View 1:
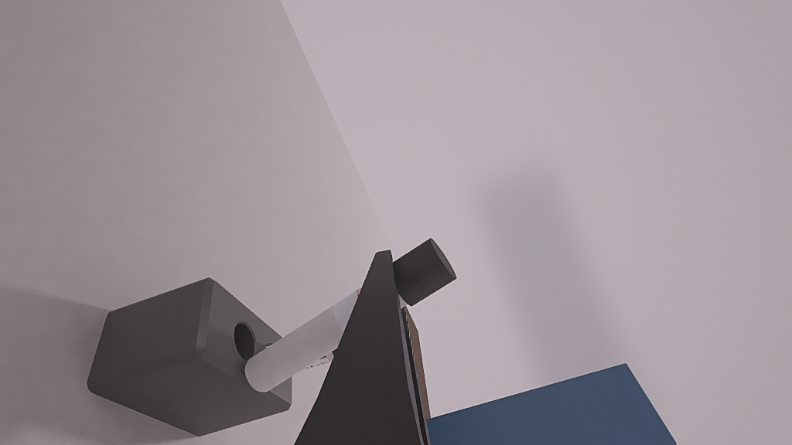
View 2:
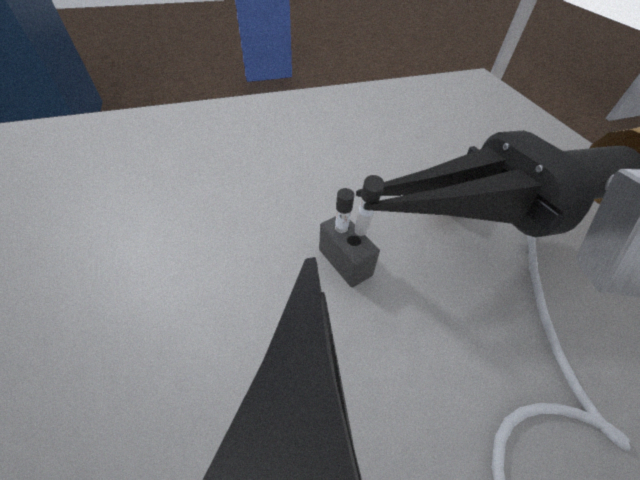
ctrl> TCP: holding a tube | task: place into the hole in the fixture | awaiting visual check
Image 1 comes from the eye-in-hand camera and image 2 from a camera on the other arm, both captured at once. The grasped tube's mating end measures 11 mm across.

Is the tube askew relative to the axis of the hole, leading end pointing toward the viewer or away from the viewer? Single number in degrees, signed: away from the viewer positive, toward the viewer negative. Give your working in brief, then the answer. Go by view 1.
If it were straight, the tube would be seen about 62° from end-on
It's seen about 57° from end-on
Its rear end leans 62 - 57 = 5° toward the viewer, so its leading end points away from the viewer
Answer: +5

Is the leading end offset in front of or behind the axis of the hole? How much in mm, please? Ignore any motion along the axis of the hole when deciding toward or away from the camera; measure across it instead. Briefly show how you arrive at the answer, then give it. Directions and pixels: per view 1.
View 1: leading end at (256, 376), hole at (245, 341)
View 2: leading end at (360, 230), hole at (354, 240)
Let g be the gap along the axis, d the offset away from view 1's camera, and s the offset downward in view 1
s ≈ 11.0 mm
In view 1 it looks 0.5 mm out along the axis: 0.88 g + 0.48 d - 0.02 s = 0.5
In view 2 it looks 3.9 mm across the axis (right is positive): -0.97 d + 0.23 s = 3.9
Solving: g = 1.6 mm, d = -1.4 mm
Answer: in front, 1.4 mm

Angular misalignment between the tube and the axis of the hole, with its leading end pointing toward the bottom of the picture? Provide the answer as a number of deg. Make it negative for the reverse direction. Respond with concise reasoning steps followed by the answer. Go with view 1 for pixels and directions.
Leading end at (256, 376)
50 mm back along its center line: (393, 289)
If it were straight, that would be at (414, 327)
The difference has a component of 42.1 px toward the top of the picture
At about 3.58 px/mm, that's 42.1 / 3.58 = 11.8 mm
Its rear end leans asin(11.8 / 50) = 14° that way, so its leading end points toward the bottom of the picture
Answer: +14
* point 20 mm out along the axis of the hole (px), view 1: (305, 321)
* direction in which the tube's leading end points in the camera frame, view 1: [-0.82, 0.54, 0.17]
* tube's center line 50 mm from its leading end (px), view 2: (370, 197)
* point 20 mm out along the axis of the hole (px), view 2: (357, 223)
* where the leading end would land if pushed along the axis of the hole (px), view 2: (360, 231)
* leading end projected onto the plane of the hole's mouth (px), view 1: (252, 377)
